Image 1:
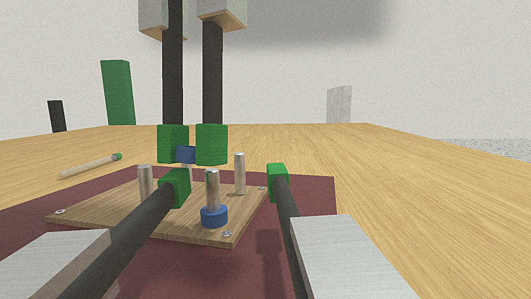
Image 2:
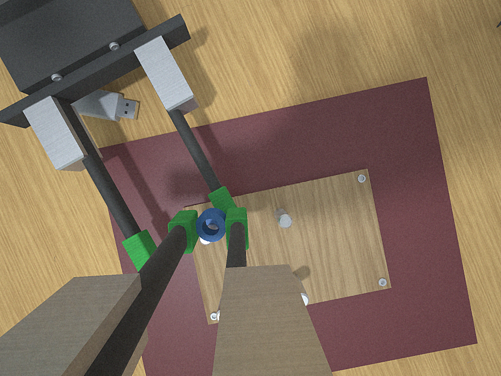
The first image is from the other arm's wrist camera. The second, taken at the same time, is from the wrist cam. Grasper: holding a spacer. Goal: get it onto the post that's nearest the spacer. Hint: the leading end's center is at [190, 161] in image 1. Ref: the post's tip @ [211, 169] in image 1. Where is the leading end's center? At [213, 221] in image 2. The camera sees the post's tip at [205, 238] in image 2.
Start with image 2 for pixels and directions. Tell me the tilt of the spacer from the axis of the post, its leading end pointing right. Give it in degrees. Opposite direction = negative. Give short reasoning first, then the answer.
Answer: Leading end at [213, 221]
10 mm back along its center line: [209, 228]
If it were straight, that would be at [210, 225]
The difference has a component of 1.2 px left
At about 2.05 px/mm, that's 1.2 / 2.05 = 0.6 mm
Its back end leans asin(0.6 / 10) = 3° that way, so its leading end points right
Answer: +3

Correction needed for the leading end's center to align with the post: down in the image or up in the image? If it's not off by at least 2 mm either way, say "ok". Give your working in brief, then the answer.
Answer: Leading end at [213, 221], post at [205, 238]
Gap along the axis ≈ 6.0 mm
Pushed straight on, it lands at [215, 220]
Its miss has a component of 18.5 px up in the image
Scale that way ≈ 1.82 px/mm
Offset = 18.5 / 1.82 = 10.2 mm
Answer: down

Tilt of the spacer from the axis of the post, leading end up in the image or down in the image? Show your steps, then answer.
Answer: Leading end at [213, 221]
10 mm back along its center line: [209, 228]
If it were straight, that would be at [210, 225]
The difference has a component of 3.7 px down in the image
At about 2.05 px/mm, that's 3.7 / 2.05 = 1.8 mm
Its back end leans asin(1.8 / 10) = 10° that way, so its leading end points up in the image
Answer: up
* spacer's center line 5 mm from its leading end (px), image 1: [191, 152]
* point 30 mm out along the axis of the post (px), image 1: [208, 115]
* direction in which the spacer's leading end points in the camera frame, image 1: [-0.12, 0.99, 0.05]
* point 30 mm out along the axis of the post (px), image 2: [193, 254]
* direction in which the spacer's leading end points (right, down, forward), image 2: [0.07, -0.21, 0.97]
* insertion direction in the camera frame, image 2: [0.01, -0.03, 1.00]
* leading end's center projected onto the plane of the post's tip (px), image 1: [191, 172]

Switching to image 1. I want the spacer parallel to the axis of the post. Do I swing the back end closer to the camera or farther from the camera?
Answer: closer

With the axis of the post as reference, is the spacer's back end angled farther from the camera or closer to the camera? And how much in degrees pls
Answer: farther, 6°
